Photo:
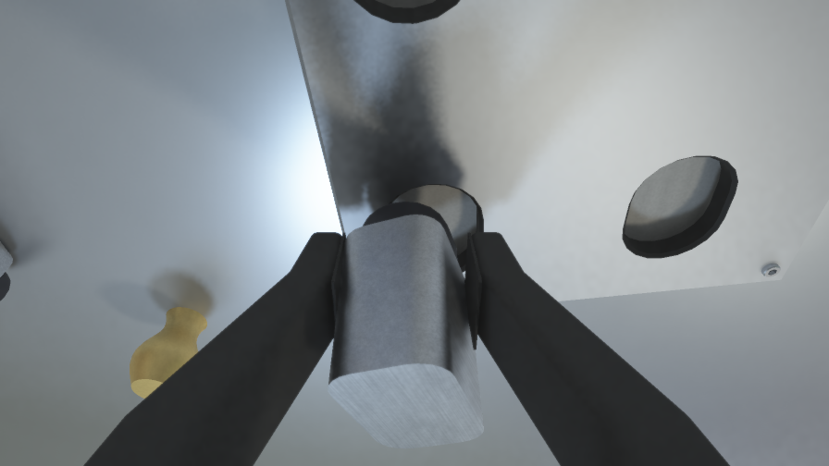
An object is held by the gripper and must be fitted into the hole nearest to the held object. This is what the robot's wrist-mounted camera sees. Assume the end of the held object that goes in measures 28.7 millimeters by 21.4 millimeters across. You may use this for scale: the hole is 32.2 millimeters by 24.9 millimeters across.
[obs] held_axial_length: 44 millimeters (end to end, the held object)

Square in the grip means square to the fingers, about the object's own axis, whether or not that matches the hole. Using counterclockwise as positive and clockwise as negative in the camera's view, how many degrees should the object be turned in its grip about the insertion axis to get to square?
-19°
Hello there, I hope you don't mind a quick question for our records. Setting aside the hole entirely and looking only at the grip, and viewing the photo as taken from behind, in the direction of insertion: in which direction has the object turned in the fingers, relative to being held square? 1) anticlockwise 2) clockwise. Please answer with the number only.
1
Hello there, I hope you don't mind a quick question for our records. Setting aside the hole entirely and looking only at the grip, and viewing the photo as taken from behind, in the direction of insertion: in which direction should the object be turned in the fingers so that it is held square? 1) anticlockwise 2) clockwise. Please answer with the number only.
2
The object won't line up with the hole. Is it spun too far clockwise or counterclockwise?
It's spun 14° too far counterclockwise.
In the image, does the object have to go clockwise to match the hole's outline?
Yes.
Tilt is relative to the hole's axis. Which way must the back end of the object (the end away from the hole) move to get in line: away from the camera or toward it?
Toward it
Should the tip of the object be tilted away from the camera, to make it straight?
Yes
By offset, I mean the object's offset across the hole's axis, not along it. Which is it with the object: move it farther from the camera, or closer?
Move it farther from the camera, 4.7 mm.
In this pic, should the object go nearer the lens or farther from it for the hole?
Farther
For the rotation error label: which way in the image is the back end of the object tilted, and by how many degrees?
Left, 3°
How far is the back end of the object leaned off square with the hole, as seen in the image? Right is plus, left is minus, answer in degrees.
-3°
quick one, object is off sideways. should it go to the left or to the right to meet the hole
to the right
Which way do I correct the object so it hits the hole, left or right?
right
